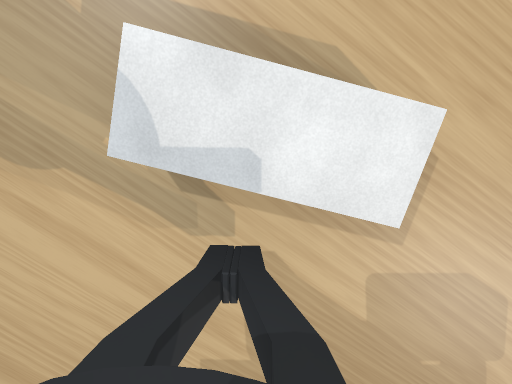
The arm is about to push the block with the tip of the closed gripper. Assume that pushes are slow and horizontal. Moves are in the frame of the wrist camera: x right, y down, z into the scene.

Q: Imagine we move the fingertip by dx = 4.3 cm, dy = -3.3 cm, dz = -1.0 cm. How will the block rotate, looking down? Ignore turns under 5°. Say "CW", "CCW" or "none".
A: CCW
